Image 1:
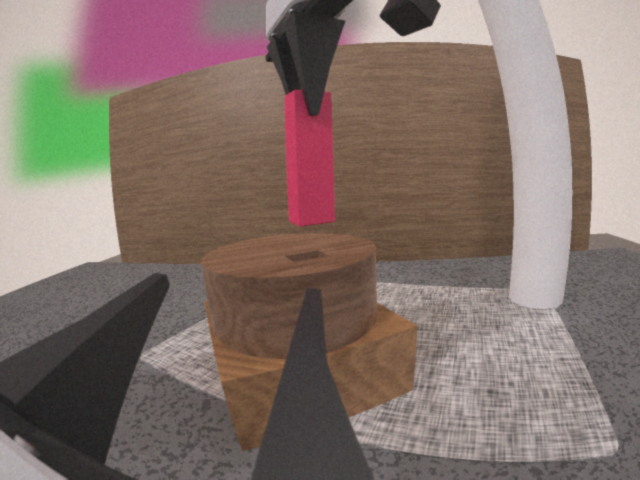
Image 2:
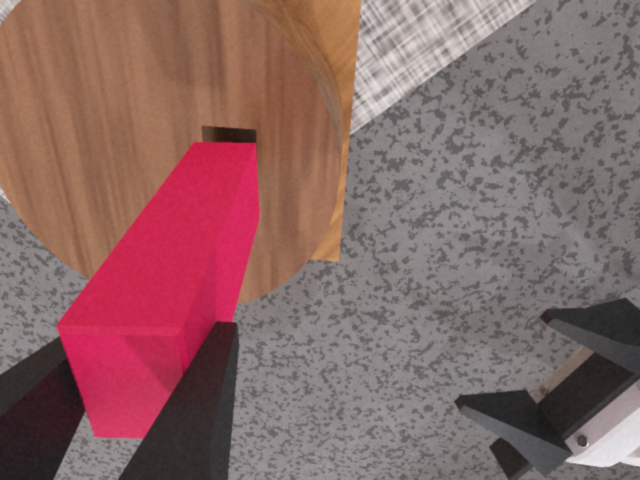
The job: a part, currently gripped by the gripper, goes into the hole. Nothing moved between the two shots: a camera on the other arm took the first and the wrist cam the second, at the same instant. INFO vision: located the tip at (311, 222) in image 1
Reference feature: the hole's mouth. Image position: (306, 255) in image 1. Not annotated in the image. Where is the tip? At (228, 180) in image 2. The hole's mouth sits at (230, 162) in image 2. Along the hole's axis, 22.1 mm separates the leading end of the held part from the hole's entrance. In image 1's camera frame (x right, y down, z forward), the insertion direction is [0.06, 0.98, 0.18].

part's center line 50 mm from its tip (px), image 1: (308, 141)
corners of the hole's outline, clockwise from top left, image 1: (284, 255), (318, 250), (329, 255), (293, 262)
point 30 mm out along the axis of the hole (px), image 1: (303, 209)
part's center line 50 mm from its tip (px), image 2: (185, 276)
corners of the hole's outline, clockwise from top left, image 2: (201, 125), (256, 129), (257, 197), (206, 192)
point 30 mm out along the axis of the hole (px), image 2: (205, 200)
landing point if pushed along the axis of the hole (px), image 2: (244, 154)
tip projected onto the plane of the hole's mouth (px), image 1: (314, 256)

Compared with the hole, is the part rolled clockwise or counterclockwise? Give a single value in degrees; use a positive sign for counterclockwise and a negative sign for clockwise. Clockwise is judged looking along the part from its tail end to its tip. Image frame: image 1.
+2

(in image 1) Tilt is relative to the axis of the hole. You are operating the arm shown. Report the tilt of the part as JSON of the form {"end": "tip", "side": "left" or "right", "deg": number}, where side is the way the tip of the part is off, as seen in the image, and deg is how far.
{"end": "tip", "side": "left", "deg": 2}

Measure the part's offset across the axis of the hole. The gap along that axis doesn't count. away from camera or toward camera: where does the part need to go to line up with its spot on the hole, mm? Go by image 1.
away from camera, 3 mm

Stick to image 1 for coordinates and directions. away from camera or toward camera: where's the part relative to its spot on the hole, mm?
toward camera, 3 mm

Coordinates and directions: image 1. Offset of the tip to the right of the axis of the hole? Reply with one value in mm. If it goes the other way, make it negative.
+5

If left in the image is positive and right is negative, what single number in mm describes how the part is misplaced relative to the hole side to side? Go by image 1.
-5 mm

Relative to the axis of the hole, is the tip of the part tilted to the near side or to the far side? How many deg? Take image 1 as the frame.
far side, 3°

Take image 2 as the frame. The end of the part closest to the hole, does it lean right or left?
It leans left.

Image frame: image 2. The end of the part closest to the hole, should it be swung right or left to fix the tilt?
It should be swung right.
